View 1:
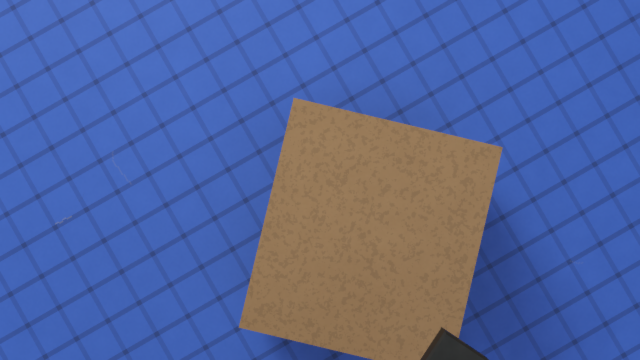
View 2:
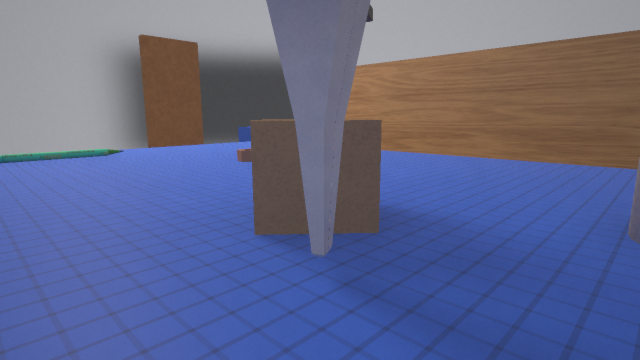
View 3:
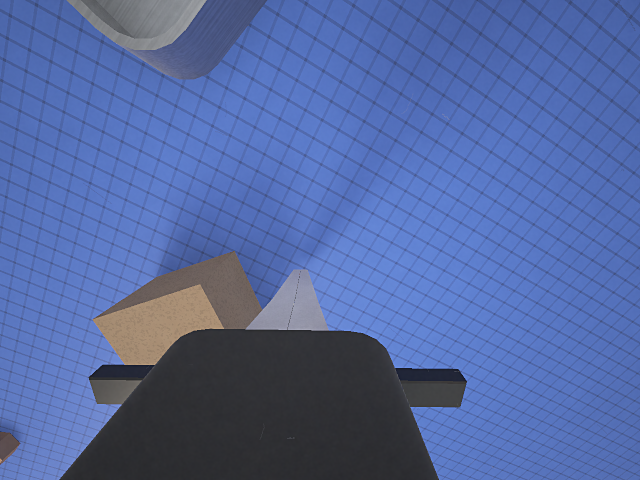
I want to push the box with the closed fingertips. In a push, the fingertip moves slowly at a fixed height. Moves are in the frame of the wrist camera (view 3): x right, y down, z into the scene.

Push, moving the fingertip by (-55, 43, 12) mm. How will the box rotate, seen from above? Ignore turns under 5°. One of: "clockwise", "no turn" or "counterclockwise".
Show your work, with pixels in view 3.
The push goes from (300, 271) to (230, 325).
In view 3, it goes mostly left.
The center of mass is at (195, 317). Projected to the push's height, it's at (208, 301).
The push's line passes below the center of mass.
Pushing left, below the center of mass, turns it clockwise.
Answer: clockwise
